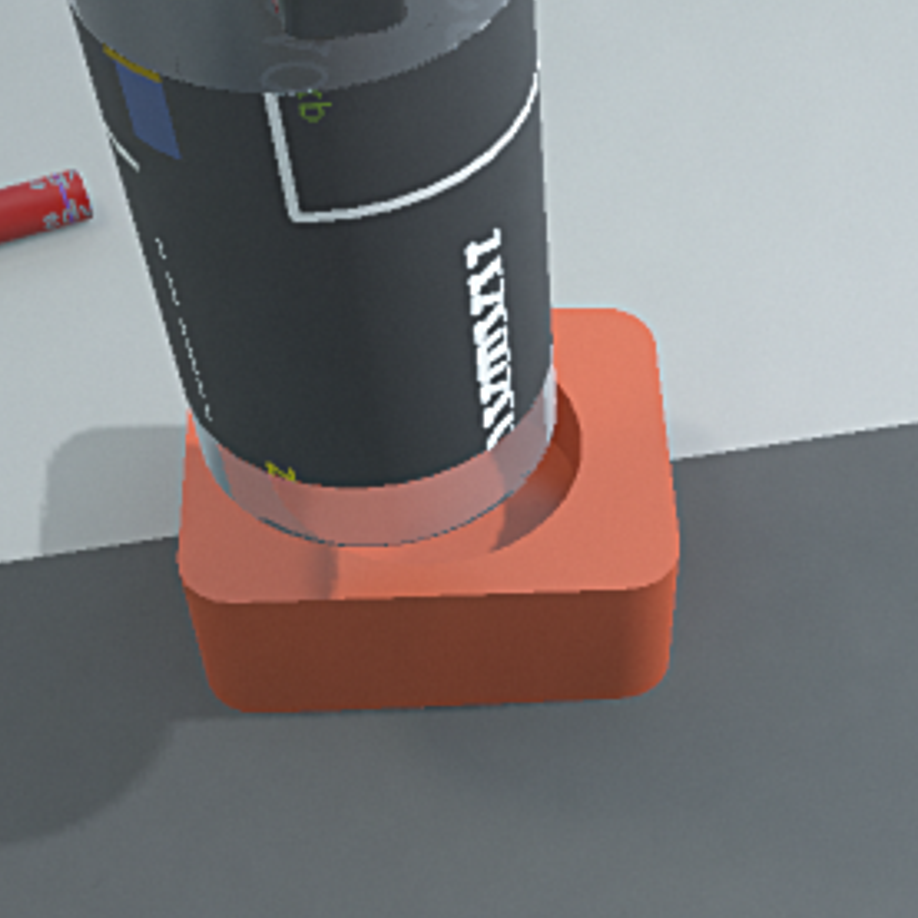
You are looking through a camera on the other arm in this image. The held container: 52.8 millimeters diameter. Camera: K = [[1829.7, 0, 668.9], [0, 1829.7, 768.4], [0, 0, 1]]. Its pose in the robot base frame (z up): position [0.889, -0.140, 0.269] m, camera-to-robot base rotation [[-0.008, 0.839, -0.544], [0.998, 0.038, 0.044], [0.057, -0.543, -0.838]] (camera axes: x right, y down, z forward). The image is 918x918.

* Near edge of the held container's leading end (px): (390, 543)
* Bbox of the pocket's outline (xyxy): [266, 331, 581, 564]
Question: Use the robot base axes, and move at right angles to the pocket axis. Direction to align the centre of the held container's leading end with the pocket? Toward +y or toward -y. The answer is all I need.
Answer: +y
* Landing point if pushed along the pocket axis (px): (395, 564)
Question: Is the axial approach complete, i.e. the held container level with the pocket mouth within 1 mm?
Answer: No
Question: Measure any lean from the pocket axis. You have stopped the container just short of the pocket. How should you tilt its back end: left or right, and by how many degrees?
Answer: Right, 2.6°
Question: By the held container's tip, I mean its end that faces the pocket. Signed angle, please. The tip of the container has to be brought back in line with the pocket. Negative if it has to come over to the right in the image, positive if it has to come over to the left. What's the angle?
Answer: 2.6°
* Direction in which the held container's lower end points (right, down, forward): [-0.01, 0.53, 0.85]
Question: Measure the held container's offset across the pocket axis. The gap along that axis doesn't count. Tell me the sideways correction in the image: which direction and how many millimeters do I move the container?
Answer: Right, 6.8 mm
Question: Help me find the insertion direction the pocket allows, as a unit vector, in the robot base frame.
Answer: [0.00, 0.00, -1.00]
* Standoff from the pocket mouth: 34.3 mm
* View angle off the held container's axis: 43.6°
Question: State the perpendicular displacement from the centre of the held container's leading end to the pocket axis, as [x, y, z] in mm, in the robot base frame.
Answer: [-27.3, 2.7, 0.0]
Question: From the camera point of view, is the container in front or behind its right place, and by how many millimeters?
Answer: In front, 26.5 mm
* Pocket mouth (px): (425, 442)
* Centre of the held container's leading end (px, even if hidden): (379, 417)
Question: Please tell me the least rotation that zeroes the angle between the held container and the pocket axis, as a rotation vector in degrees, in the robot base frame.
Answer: [-2, -1, 0]
